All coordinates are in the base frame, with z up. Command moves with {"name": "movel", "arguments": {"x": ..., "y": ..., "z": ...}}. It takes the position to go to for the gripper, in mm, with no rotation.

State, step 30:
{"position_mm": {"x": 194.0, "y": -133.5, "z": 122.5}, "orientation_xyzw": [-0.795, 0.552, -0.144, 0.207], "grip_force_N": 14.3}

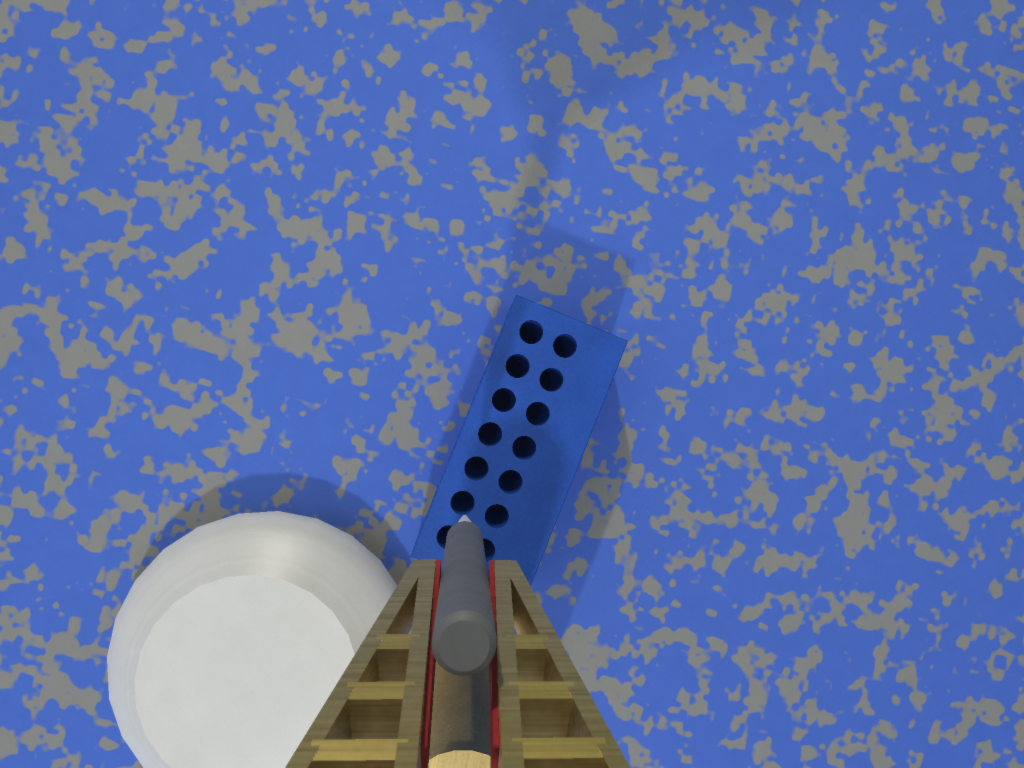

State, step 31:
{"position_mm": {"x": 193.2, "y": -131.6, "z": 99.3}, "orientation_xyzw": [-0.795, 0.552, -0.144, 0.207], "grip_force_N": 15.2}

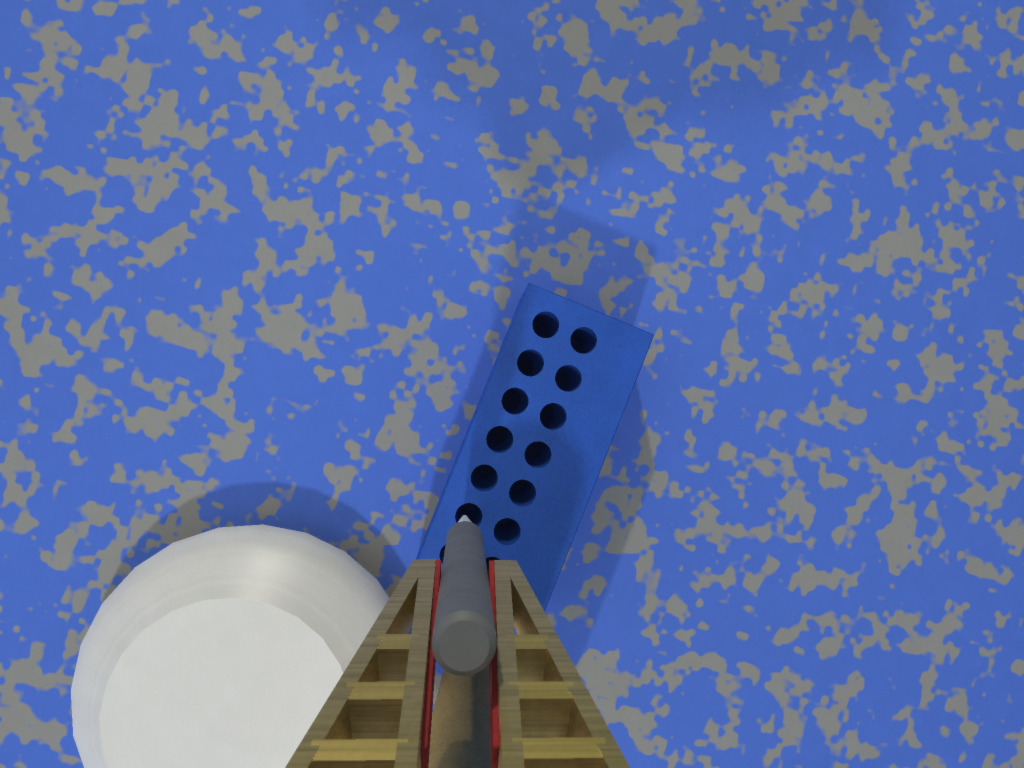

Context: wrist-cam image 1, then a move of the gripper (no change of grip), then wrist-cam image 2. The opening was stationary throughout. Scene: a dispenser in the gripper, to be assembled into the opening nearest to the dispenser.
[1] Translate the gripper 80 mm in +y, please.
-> {"name": "movel", "arguments": {"x": 193.2, "y": -51.6, "z": 99.3}}
